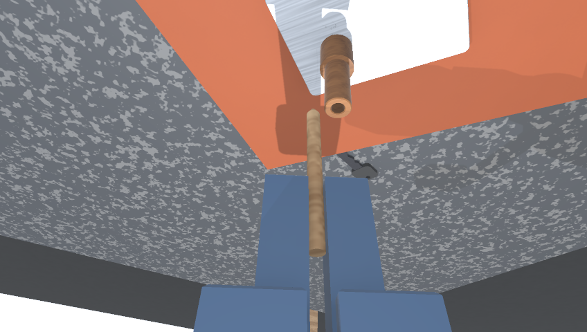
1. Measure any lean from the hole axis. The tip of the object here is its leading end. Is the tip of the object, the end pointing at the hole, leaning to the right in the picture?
No

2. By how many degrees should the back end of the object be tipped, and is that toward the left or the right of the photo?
3°, toward the left.

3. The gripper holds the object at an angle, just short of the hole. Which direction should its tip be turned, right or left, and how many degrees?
Right, 3 degrees

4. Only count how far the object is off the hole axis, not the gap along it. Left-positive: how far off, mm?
10 mm

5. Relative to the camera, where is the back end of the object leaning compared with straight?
Toward the camera
